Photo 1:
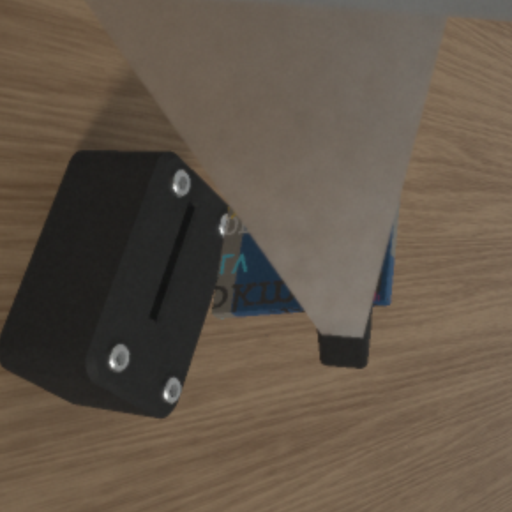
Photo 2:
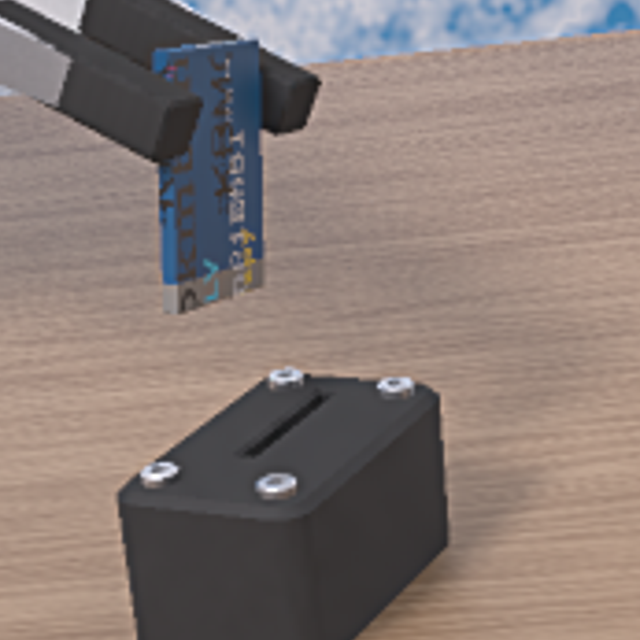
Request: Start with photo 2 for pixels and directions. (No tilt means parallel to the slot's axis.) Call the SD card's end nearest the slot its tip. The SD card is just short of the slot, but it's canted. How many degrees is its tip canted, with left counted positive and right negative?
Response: +5.0°
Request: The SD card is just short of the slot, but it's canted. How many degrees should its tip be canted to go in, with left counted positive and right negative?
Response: -5.0°
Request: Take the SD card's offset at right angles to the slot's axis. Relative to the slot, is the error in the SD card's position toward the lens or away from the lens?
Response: Away from the lens
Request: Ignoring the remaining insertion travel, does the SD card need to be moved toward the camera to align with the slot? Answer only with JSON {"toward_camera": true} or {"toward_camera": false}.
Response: {"toward_camera": true}
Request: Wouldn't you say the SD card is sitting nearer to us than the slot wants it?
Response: No
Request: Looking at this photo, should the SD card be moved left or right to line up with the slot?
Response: It should be moved right.
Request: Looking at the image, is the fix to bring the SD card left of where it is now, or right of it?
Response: The fix is to bring it right.
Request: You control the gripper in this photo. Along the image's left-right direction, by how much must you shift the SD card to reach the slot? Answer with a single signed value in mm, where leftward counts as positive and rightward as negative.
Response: -7.7 mm
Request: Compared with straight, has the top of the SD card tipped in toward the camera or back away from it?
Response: It has tipped 8.1 degrees back away from the camera.
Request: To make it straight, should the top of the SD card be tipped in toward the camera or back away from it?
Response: It should be tipped 8.1 degrees in toward the camera.
